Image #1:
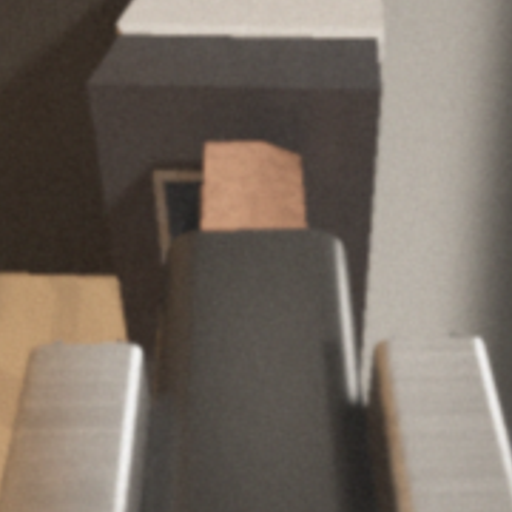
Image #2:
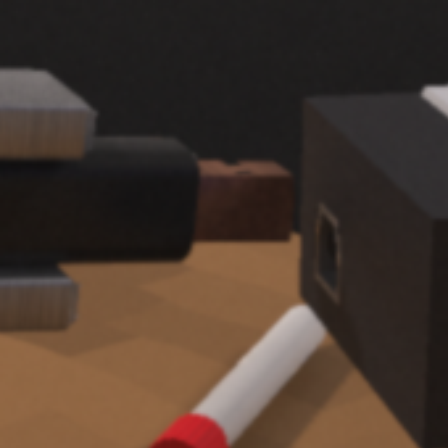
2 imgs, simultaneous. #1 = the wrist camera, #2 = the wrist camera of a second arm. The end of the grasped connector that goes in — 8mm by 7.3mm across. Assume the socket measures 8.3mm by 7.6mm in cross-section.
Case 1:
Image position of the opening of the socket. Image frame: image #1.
[209, 224]
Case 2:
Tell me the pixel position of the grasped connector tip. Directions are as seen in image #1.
[253, 185]
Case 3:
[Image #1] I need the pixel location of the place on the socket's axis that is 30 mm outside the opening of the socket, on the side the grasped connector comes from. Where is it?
[150, 446]
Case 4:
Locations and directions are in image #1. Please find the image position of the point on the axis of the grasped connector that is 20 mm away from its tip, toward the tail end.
[257, 360]
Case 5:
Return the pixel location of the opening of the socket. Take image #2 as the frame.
[327, 251]
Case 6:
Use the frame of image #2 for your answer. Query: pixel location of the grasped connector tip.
[281, 199]
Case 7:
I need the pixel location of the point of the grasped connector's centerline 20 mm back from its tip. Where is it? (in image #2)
[112, 200]
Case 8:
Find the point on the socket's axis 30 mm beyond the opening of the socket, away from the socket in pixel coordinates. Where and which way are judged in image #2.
[58, 266]
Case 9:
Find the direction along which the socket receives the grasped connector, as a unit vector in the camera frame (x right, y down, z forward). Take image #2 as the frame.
[0.97, -0.06, 0.23]
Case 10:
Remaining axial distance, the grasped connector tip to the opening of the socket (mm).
4 mm
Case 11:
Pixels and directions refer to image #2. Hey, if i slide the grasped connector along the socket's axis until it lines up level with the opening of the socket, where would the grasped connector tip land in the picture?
[315, 198]
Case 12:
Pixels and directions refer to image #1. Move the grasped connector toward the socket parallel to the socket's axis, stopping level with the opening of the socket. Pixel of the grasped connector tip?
[258, 165]
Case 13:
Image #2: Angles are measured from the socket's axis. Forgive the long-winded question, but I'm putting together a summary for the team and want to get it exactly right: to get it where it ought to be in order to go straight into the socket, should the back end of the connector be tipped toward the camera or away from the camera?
Away
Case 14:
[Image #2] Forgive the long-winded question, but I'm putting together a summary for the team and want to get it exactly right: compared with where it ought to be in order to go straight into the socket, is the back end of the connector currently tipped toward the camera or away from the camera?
Toward
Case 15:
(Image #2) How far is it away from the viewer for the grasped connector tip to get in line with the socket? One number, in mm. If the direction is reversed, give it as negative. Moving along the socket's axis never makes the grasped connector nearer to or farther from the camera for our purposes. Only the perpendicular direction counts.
-4
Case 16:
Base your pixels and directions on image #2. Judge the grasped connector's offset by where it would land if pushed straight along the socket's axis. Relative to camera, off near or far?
Far
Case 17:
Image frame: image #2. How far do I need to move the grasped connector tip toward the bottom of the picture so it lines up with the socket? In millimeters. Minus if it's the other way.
+6
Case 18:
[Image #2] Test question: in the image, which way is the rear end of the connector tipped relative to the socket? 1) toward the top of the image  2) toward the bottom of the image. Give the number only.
1
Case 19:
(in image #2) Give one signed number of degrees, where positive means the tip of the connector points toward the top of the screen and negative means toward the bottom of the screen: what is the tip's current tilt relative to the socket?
-2.3
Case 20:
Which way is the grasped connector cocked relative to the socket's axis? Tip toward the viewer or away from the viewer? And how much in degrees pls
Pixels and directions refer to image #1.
7.7 degrees toward
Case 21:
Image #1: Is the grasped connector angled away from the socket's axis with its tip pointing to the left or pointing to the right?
Left
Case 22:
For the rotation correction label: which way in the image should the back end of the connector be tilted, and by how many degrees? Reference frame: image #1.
Left, 7.6°
